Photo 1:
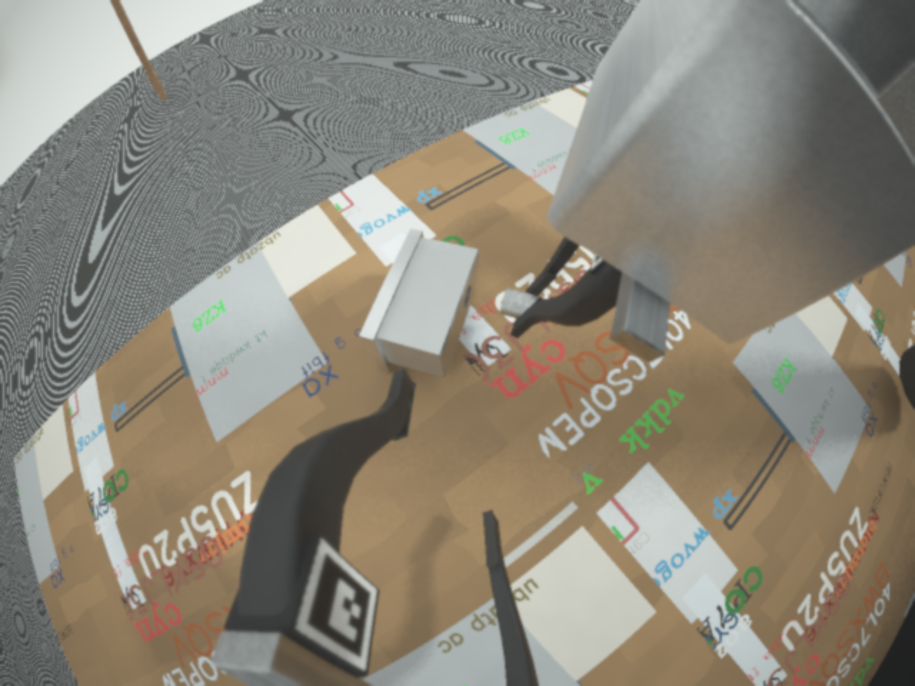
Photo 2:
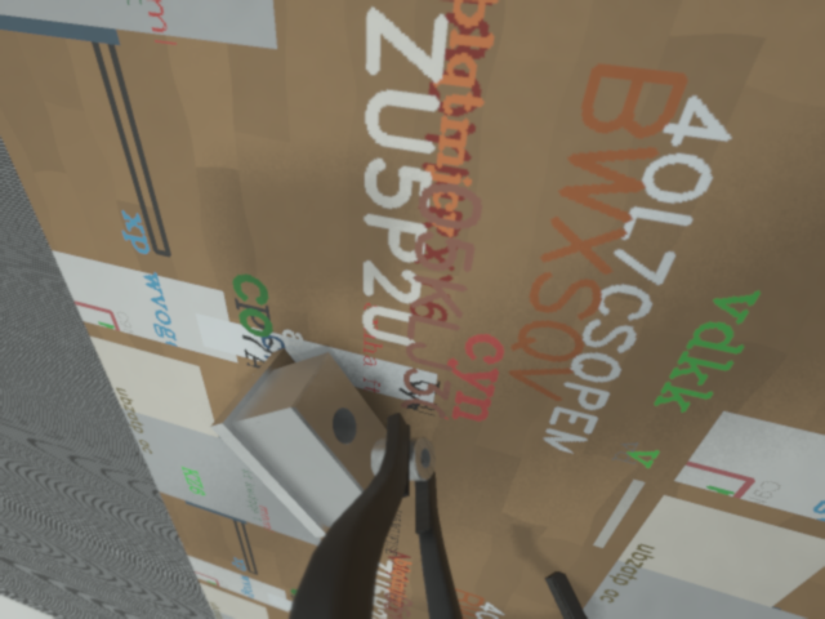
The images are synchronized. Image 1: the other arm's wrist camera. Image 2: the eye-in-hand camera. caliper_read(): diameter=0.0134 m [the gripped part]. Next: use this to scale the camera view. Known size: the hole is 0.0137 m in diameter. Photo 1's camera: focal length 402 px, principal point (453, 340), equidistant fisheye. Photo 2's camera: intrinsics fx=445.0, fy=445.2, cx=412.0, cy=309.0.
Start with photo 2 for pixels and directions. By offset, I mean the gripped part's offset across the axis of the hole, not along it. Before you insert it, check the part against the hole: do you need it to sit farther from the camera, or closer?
Farther

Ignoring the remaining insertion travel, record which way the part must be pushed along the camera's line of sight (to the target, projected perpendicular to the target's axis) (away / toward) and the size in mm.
Away, 7.2 mm

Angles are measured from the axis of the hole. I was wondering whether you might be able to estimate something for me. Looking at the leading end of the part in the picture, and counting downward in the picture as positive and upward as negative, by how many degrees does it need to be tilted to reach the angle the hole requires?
+6°

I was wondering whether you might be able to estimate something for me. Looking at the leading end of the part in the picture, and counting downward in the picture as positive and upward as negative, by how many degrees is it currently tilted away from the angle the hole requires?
-6°

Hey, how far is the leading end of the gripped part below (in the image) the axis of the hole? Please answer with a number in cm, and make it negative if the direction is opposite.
1.38

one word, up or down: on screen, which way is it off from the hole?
down
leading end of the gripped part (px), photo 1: (504, 301)
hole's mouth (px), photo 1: (467, 297)
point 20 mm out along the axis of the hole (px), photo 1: (503, 306)
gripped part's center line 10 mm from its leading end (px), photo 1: (524, 306)
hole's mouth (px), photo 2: (344, 425)
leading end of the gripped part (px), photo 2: (383, 459)
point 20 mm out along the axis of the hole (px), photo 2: (386, 416)
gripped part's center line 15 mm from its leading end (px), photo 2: (420, 458)
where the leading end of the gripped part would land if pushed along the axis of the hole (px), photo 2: (337, 466)
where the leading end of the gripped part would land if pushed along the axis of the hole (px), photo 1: (463, 290)

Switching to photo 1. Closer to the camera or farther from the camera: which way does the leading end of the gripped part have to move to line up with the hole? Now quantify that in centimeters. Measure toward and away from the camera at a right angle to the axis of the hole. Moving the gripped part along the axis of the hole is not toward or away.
farther, 1.53 cm

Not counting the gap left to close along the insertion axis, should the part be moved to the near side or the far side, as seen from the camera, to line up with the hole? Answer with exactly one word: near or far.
far
